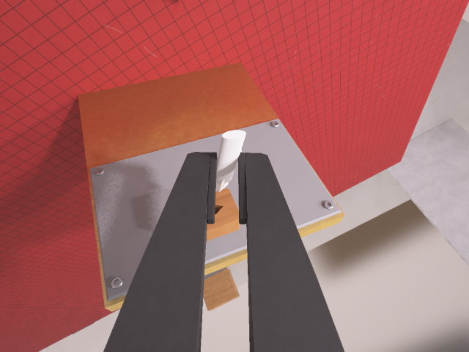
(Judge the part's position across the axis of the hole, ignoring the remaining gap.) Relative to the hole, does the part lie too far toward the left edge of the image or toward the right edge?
It lies too far toward the right edge.
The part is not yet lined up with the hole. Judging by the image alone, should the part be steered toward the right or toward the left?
Toward the left
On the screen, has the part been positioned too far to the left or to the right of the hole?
It has been positioned too far to the right.
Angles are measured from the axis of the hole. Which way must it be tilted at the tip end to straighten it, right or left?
right
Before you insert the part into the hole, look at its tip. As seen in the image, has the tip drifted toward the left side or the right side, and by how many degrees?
The left side, 8 degrees
